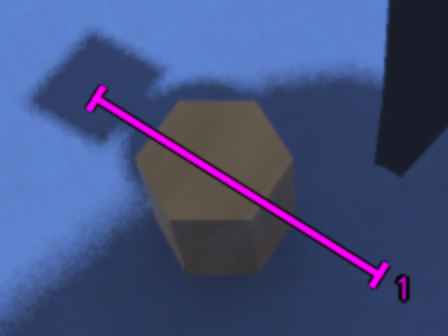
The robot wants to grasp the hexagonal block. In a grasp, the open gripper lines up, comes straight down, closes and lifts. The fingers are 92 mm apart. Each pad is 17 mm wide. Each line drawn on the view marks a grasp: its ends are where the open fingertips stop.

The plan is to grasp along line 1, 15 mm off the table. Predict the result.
It's held firmly, and lifts cleanly.
